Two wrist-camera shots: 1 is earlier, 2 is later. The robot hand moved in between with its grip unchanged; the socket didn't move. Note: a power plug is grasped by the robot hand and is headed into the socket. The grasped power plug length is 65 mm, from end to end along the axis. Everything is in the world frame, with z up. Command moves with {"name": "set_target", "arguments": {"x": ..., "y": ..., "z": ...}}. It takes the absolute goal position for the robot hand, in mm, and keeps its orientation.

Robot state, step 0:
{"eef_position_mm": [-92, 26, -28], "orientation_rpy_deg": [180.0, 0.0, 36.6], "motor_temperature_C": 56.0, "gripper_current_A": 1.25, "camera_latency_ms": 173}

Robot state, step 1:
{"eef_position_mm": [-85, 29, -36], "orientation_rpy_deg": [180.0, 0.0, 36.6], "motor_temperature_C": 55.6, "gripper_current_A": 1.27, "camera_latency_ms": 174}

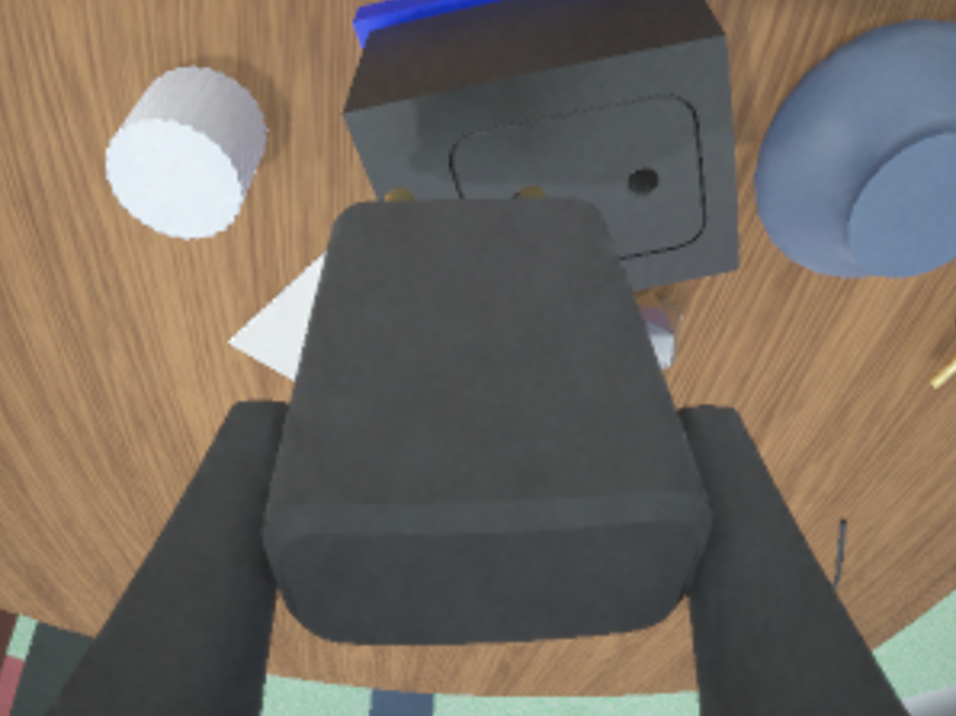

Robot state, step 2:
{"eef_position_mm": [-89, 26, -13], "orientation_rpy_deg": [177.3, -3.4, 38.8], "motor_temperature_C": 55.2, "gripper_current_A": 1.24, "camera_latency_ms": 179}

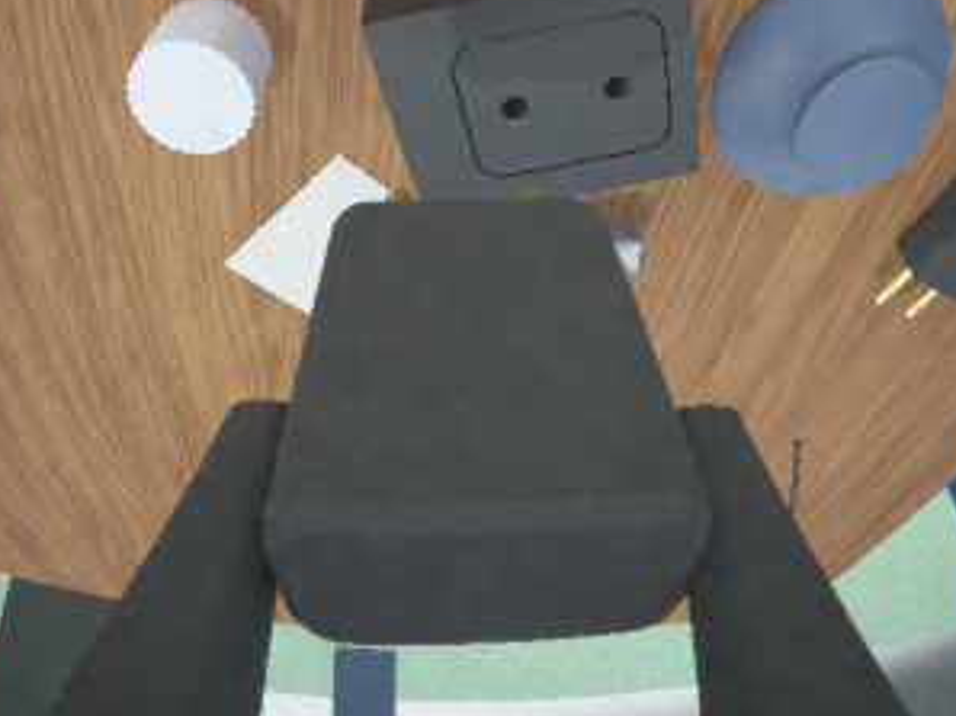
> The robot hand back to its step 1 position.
{"name": "set_target", "arguments": {"x": -85, "y": 29, "z": -36}}
